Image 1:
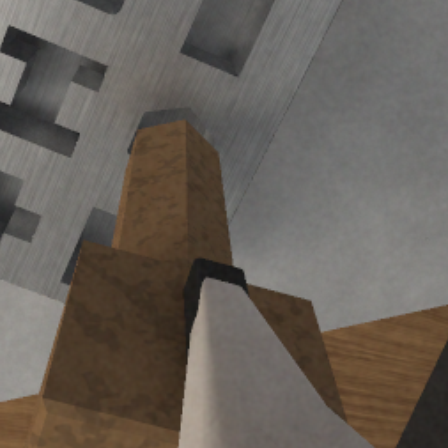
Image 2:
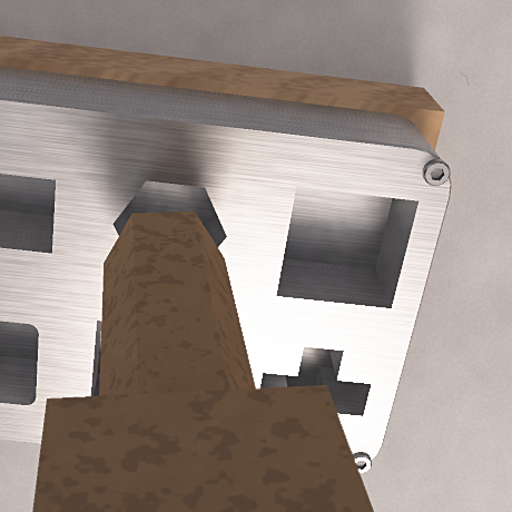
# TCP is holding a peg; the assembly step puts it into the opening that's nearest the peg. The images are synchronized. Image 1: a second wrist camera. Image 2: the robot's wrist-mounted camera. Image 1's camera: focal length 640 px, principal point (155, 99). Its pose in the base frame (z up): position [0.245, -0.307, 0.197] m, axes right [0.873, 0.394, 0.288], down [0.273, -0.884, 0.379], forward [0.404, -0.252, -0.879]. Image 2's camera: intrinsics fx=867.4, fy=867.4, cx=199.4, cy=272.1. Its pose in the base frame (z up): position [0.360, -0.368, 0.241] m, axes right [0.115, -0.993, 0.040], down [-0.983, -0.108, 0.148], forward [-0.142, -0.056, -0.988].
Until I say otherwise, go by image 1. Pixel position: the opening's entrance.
(171, 146)
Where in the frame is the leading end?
(171, 161)
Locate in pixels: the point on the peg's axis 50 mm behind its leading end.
(168, 258)
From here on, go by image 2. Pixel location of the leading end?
(164, 260)
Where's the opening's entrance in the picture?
(170, 230)
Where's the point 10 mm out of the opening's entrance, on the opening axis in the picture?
(169, 247)
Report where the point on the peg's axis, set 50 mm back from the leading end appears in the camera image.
(176, 380)
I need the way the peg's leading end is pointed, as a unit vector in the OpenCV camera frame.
[-0.08, -0.46, 0.88]
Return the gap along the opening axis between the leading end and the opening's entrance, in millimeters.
16.2 mm
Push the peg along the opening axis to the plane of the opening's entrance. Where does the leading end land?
(166, 232)
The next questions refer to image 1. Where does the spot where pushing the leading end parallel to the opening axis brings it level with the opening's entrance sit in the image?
(170, 143)
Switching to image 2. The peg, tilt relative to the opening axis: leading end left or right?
left
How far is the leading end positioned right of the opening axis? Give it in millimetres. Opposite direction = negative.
-0.8
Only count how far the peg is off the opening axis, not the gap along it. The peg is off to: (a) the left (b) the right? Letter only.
a
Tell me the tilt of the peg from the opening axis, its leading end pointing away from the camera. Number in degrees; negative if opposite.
0
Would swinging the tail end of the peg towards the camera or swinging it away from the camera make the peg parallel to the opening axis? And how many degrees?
0°
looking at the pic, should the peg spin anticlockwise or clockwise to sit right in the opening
clockwise
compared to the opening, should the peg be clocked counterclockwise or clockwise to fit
clockwise
